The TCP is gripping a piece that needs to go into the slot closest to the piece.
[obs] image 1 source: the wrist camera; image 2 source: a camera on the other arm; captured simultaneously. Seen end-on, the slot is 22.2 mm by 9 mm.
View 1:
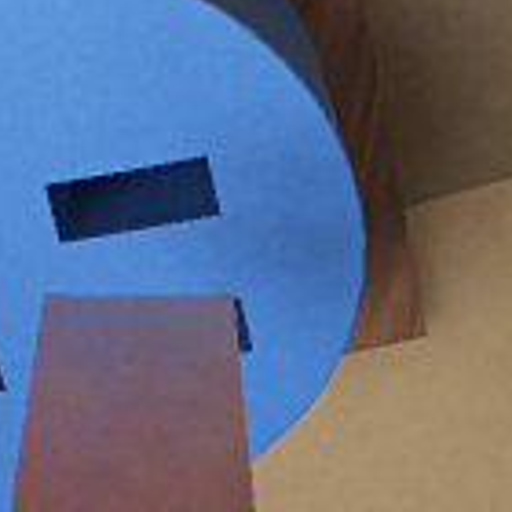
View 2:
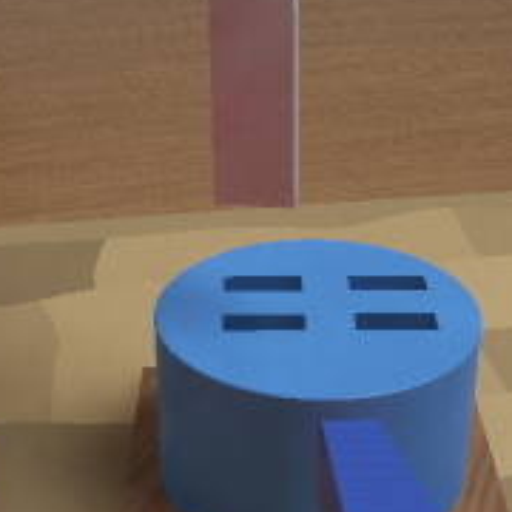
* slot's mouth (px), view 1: x=132, y=200
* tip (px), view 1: x=138, y=321
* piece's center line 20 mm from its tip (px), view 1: x=136, y=425
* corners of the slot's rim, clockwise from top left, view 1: x=44, y=184, x=207, y=155, x=221, y=214, x=59, y=243
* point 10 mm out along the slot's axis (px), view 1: x=129, y=231
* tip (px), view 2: x=256, y=201
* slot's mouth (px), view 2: x=264, y=322
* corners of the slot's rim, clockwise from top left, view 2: x=222, y=314, x=304, y=313, x=306, y=330, x=222, y=330
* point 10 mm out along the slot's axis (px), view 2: x=264, y=288
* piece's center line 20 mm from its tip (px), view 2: x=255, y=125
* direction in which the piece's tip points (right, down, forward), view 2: [0.04, 0.91, 0.40]
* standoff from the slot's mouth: 35 mm
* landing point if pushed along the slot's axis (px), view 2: x=256, y=322
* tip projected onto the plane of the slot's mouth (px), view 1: x=147, y=198
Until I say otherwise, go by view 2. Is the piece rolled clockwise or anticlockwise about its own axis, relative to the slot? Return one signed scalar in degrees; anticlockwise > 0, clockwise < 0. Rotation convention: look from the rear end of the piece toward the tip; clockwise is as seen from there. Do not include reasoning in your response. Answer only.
-12
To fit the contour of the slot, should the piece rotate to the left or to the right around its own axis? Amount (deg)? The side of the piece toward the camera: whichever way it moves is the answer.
right, 12 degrees
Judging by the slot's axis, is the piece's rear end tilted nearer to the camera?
no
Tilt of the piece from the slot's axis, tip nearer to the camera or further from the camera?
nearer
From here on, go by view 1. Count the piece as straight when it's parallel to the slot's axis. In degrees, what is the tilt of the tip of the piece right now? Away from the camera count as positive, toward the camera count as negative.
-3°
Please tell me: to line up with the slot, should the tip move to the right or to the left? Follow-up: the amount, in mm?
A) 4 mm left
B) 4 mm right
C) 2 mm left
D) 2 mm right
C
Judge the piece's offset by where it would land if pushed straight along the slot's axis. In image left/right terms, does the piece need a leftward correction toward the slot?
Yes
